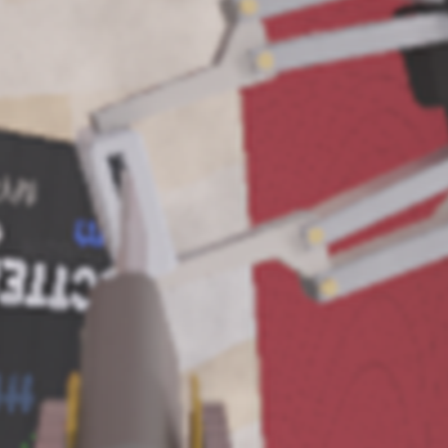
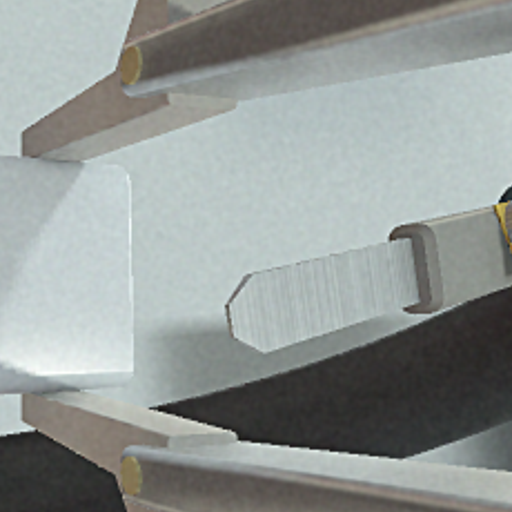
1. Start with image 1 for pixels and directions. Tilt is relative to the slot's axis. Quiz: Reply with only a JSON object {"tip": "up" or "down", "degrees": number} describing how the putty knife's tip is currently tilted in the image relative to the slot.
{"tip": "up", "degrees": 12}

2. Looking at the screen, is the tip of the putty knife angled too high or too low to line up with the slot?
Too high

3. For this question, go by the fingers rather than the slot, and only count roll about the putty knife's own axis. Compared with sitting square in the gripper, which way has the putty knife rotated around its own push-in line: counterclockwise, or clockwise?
It has rotated counterclockwise, by 14 degrees.

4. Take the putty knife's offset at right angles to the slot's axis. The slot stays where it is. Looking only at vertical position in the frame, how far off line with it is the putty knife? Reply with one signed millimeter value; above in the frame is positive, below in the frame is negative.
+2.9 mm

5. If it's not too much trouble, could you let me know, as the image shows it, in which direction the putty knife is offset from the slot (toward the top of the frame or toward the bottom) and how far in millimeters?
Toward the top of the frame, 2.9 mm

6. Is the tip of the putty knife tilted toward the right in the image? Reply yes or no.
yes

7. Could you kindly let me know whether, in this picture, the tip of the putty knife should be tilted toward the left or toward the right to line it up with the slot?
The tip should be tilted toward the left.

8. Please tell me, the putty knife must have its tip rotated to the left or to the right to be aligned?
To the left.
